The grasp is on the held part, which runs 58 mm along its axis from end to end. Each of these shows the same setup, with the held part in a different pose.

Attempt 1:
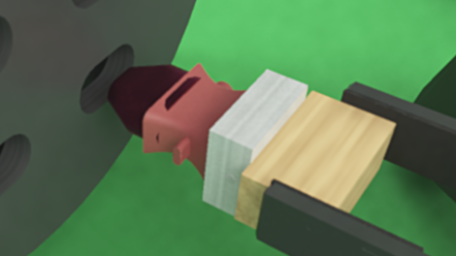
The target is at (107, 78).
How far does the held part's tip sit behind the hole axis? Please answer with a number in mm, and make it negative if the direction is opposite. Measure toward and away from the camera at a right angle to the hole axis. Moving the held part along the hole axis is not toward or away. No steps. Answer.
0
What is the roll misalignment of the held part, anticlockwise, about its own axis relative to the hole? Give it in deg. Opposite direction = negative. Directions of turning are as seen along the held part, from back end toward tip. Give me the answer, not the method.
0
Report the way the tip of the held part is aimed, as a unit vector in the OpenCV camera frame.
[-0.80, -0.43, 0.41]

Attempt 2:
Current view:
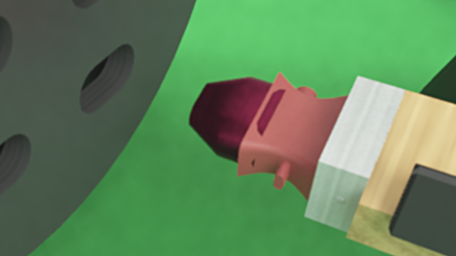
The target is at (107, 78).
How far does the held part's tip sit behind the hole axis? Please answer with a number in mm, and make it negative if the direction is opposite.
2
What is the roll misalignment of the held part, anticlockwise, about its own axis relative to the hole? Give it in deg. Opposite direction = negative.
10
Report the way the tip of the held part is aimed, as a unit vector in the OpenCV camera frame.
[-0.88, -0.35, 0.32]

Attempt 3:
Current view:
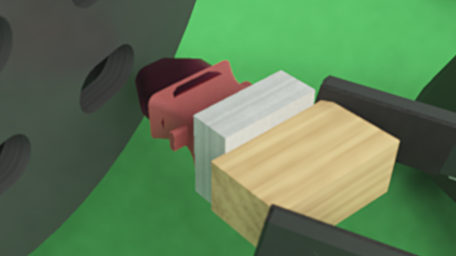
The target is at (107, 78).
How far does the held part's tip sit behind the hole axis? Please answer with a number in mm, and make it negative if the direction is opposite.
8
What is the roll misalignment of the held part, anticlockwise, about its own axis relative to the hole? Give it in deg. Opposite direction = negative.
0
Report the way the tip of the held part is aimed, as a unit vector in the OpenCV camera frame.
[-0.56, -0.53, 0.63]

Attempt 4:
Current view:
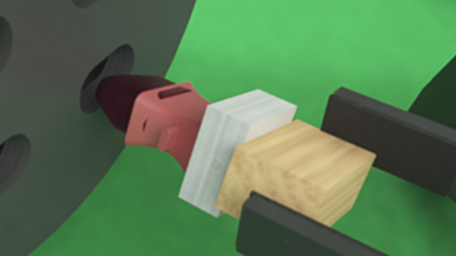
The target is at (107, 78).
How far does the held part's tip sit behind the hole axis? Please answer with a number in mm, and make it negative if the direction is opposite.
-2
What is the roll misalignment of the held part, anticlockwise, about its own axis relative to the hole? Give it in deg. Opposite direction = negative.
-25
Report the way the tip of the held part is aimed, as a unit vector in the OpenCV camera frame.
[-0.78, -0.45, 0.43]

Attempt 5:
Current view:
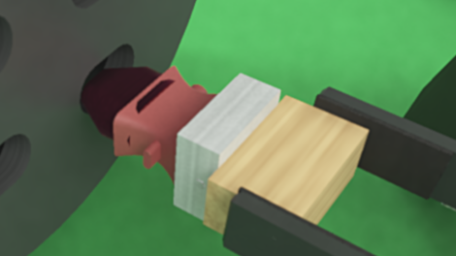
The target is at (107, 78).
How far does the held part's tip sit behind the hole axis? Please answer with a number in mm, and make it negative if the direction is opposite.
-4
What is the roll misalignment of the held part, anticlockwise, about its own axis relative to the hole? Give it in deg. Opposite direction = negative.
0
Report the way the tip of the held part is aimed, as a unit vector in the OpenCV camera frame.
[-0.79, -0.45, 0.42]

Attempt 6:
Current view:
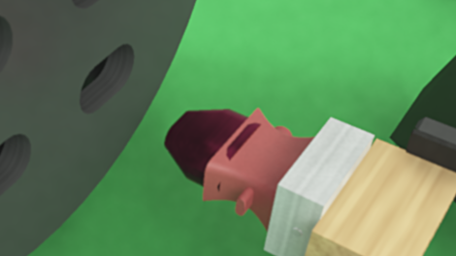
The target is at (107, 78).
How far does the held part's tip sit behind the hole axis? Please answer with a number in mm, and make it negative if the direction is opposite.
4
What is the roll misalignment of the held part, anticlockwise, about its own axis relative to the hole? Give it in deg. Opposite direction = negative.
1
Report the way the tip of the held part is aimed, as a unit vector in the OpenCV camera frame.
[-0.80, -0.43, 0.41]

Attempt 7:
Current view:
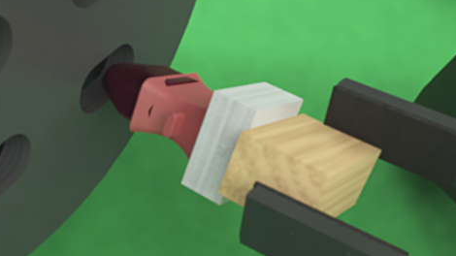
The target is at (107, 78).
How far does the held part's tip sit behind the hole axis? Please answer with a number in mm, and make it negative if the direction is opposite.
-1
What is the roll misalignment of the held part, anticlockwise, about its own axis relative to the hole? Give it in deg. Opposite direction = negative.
-27
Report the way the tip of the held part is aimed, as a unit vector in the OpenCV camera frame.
[-0.76, -0.47, 0.45]

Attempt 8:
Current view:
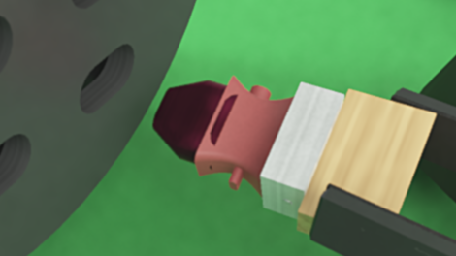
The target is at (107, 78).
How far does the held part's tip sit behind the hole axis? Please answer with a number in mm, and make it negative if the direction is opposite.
10
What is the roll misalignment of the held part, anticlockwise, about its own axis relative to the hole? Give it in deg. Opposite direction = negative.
25
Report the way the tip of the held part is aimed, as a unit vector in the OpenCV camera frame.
[-0.88, -0.34, 0.34]
